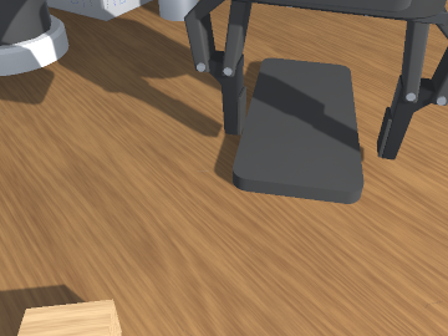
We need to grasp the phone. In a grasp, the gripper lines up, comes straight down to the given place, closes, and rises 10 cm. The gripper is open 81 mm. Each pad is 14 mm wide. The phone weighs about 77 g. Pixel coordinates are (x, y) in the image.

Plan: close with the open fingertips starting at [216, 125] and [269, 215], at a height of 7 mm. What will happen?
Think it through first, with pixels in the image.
Way in: clear.
The fingers overlap it by 2 mm from their tips.
They meet a corner or a slope.
That's too steep for friction to hold.
Answer: It slips out as the fingers close.
